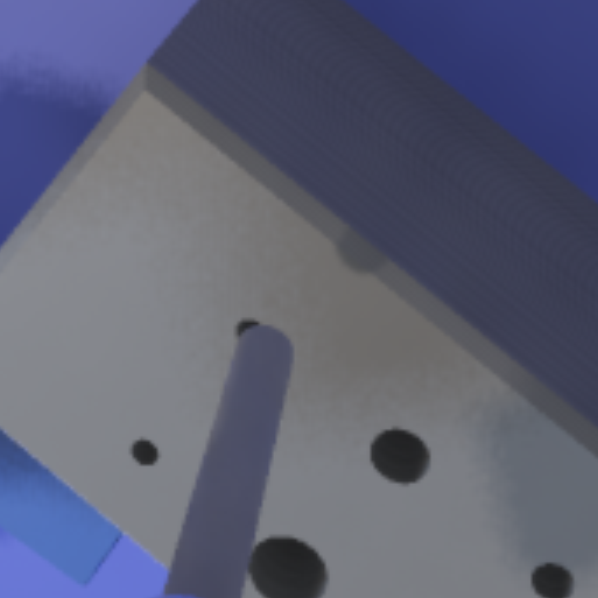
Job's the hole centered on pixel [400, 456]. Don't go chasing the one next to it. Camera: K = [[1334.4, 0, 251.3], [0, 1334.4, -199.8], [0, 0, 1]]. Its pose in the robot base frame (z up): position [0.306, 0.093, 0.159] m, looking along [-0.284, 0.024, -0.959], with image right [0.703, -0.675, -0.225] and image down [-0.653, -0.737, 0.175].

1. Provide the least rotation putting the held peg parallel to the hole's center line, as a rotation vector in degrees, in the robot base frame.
[-2, -3, 0]
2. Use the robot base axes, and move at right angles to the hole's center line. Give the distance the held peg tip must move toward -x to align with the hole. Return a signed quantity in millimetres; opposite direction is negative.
5
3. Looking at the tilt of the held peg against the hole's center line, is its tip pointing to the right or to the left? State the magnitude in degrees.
Left, 4 degrees
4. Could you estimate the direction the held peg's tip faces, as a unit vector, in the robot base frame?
[-0.05, 0.04, -1.00]
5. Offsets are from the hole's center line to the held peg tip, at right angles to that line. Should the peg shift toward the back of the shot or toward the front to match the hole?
Toward the back
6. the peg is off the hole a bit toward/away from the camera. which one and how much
toward, 15 mm
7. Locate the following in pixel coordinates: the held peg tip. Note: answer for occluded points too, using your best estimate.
[266, 347]
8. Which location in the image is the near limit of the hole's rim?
[407, 430]
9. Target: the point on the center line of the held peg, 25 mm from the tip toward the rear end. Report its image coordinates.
[209, 566]
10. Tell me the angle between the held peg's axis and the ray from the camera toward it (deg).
33 degrees
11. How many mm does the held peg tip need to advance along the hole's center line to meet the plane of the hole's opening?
13 mm
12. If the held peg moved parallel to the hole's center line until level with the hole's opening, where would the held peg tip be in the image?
[295, 270]
